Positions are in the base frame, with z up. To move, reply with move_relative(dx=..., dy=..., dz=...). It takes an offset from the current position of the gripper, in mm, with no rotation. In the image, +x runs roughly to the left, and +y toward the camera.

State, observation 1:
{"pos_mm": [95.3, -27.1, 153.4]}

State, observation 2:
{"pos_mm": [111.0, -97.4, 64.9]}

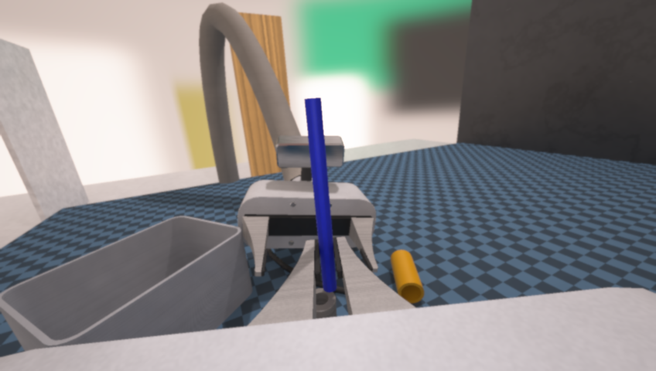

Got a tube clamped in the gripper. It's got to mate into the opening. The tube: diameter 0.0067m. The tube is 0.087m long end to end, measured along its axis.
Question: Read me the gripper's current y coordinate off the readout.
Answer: -97.4
